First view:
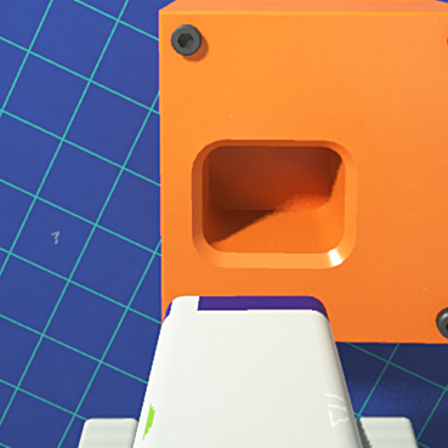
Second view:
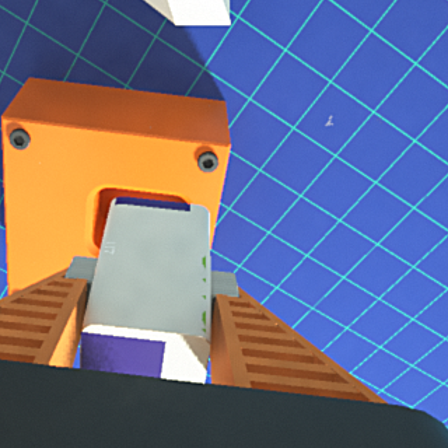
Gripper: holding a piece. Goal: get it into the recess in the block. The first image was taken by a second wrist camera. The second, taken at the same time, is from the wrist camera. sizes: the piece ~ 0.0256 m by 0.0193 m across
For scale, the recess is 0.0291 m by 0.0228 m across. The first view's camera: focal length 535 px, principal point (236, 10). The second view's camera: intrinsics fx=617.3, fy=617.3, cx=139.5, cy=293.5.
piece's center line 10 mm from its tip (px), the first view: (247, 403)
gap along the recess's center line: 24.1 mm
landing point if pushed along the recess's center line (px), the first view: (246, 267)
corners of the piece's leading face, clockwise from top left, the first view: (164, 295), (327, 294), (327, 413), (166, 414)
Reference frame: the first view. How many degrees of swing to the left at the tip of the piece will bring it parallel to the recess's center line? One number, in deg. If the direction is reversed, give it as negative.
-1
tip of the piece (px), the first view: (246, 354)
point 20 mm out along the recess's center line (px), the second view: (133, 263)
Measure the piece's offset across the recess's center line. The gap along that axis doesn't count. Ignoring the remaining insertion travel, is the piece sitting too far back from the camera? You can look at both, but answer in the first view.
Yes.
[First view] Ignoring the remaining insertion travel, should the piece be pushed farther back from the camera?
No.
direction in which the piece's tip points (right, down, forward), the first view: [0.01, -0.04, 1.00]
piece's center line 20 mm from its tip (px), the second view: (152, 278)
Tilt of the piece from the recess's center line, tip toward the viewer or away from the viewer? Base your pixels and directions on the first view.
away
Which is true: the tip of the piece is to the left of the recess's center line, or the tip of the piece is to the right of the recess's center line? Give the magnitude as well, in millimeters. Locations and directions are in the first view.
6.2 mm left
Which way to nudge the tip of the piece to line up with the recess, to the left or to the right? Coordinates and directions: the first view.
right
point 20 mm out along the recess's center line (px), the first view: (280, 260)
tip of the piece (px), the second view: (157, 231)
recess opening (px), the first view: (273, 204)
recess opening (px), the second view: (139, 227)
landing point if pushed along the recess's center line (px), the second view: (161, 190)
